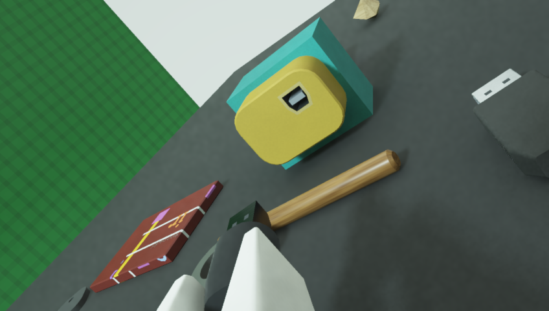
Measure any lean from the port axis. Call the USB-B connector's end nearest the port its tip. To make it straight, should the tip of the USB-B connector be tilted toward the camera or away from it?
The tip should be tilted 9° toward the camera.
